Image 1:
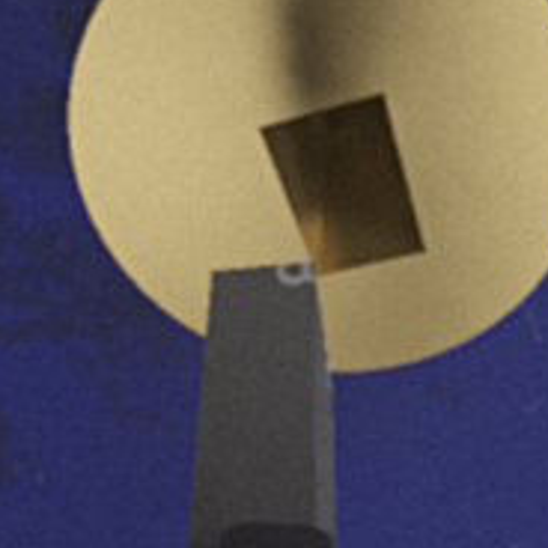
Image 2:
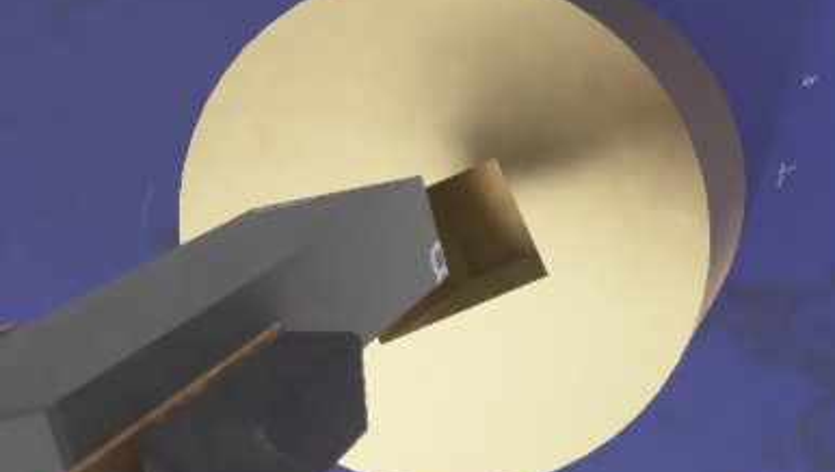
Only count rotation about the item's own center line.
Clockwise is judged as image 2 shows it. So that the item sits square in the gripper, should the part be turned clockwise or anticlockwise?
Clockwise

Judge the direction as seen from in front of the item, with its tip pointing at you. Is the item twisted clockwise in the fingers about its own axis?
Yes

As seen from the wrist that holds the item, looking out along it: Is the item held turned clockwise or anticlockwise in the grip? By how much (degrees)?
11° anticlockwise
